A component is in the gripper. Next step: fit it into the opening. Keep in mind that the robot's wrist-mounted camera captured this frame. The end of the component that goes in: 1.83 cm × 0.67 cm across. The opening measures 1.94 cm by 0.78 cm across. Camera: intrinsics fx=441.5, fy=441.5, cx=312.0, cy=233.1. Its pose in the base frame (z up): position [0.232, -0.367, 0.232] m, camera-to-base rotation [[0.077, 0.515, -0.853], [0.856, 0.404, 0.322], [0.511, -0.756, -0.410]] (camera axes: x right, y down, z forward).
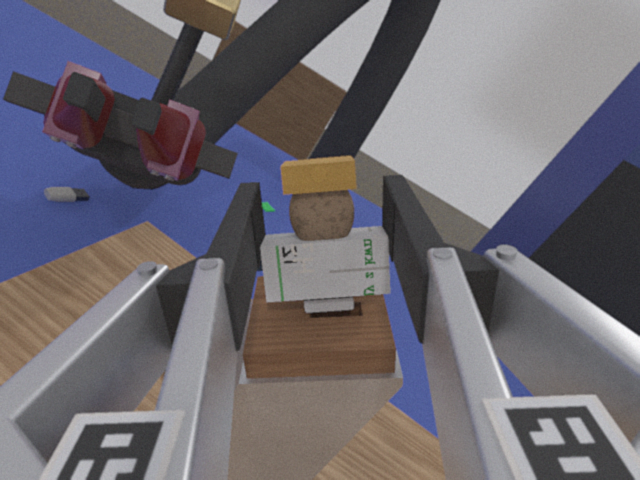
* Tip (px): (329, 307)
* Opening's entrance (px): (335, 309)
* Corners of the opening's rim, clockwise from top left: (310, 304), (360, 302), (362, 315), (310, 317)
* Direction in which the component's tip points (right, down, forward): [0.08, 0.97, 0.25]
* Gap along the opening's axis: 1 mm
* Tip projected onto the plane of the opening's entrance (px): (329, 310)
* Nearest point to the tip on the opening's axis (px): (335, 307)
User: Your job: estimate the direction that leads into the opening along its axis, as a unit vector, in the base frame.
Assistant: [0.05, 0.55, -0.83]
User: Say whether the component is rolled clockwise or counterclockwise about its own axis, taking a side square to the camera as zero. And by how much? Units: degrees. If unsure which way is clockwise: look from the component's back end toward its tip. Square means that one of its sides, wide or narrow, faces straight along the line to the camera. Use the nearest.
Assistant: Clockwise, 1°
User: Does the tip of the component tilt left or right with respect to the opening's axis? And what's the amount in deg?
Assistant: Right, 2°
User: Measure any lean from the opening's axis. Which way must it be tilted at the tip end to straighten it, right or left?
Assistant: left
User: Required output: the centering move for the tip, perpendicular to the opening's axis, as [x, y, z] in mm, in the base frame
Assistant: [0.2, 2.0, 1.3]
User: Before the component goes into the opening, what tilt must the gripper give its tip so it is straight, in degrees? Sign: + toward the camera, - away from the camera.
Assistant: -14°
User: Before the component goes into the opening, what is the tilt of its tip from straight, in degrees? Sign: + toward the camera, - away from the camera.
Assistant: +14°
